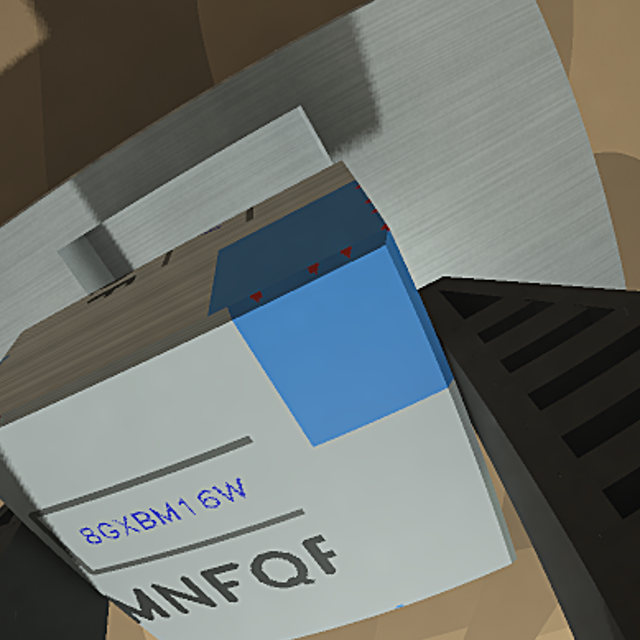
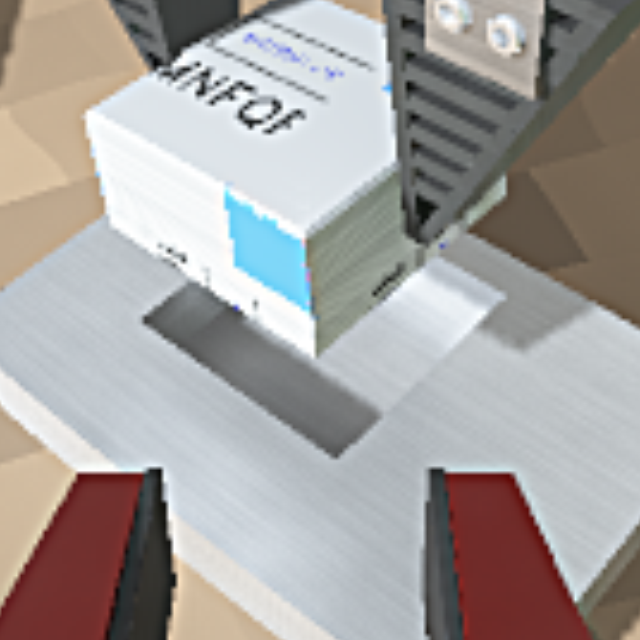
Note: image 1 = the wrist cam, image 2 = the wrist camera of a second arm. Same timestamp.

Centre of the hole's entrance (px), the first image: (245, 296)
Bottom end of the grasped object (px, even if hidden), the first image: (258, 391)
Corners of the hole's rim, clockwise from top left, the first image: (56, 251), (300, 105), (420, 337), (201, 443)
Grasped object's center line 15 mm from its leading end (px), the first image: (257, 458)
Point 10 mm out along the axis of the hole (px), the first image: (246, 320)
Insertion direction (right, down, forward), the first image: [0.03, -0.38, 0.92]
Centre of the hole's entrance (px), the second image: (323, 307)
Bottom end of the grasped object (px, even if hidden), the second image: (308, 212)
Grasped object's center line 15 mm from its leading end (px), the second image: (302, 148)
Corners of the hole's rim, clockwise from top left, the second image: (138, 320), (313, 185), (506, 295), (336, 460)
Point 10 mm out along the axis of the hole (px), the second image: (321, 273)
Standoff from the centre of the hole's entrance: 28.7 mm
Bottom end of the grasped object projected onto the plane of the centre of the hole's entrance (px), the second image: (313, 316)
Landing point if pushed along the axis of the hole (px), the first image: (253, 308)
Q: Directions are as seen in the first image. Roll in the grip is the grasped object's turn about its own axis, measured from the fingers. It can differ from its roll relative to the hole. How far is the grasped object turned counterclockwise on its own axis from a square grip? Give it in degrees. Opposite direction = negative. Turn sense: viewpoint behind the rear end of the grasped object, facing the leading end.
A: -1
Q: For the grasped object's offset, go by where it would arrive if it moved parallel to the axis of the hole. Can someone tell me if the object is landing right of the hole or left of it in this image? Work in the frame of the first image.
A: It's landing right of it.
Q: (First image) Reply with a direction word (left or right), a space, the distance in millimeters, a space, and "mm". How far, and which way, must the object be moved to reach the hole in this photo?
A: left 1.4 mm
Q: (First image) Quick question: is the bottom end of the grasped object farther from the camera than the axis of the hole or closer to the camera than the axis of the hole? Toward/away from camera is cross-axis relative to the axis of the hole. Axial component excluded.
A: Farther
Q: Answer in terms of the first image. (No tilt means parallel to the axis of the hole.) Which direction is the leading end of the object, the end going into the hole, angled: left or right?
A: right
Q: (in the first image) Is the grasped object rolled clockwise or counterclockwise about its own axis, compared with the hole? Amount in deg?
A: 1 degree clockwise
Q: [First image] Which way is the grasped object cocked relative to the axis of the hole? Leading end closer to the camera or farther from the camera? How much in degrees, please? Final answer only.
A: 1 degree closer
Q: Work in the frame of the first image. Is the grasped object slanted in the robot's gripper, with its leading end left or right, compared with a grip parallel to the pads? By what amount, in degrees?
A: 2 degrees right
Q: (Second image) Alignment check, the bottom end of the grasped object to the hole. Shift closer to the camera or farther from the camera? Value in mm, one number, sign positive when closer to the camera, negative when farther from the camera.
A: -2.2
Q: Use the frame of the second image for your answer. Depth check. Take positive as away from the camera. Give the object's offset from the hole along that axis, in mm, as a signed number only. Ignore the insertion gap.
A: -2.2
